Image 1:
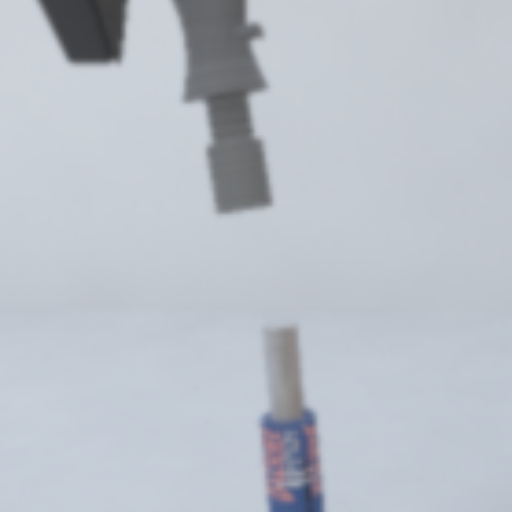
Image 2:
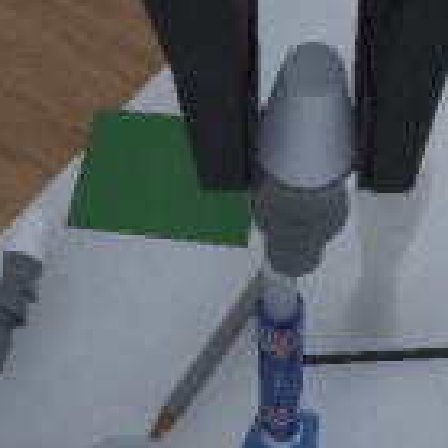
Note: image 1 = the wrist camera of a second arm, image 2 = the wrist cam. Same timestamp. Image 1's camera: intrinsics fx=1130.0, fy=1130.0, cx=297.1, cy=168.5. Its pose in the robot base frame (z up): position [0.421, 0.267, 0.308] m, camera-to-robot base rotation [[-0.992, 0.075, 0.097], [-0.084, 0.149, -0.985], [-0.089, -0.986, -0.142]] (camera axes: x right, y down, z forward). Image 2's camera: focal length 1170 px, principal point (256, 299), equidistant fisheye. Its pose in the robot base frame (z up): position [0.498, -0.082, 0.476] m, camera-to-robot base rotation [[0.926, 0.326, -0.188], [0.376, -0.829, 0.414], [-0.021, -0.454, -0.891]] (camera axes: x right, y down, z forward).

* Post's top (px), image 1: (279, 323)
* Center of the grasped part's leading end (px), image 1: (244, 210)
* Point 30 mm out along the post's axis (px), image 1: (266, 184)
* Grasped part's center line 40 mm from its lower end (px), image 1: (214, 27)
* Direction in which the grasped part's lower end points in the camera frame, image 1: [0.16, 0.99, 0.00]
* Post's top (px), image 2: (279, 266)
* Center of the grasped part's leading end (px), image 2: (293, 249)
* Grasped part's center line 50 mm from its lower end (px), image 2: (305, 145)
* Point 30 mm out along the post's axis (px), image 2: (279, 196)
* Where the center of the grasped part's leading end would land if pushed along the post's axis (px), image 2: (293, 301)
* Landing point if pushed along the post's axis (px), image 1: (255, 316)
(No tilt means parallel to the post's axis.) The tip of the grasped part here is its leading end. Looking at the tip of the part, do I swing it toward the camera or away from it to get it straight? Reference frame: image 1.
Away
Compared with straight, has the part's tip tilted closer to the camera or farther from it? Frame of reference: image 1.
Closer to the camera.
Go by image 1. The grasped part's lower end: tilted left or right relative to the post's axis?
Right
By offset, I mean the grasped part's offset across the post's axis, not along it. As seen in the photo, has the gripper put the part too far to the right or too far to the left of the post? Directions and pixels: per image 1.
It has put it too far to the left.
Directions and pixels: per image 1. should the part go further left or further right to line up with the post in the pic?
further right
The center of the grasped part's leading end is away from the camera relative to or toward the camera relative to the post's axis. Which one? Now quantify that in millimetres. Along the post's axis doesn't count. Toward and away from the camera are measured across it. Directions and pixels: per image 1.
Away, 7.8 mm
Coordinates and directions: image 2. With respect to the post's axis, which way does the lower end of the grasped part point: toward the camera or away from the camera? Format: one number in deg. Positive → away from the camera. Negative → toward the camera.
9
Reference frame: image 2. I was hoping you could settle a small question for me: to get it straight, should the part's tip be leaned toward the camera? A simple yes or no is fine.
Yes
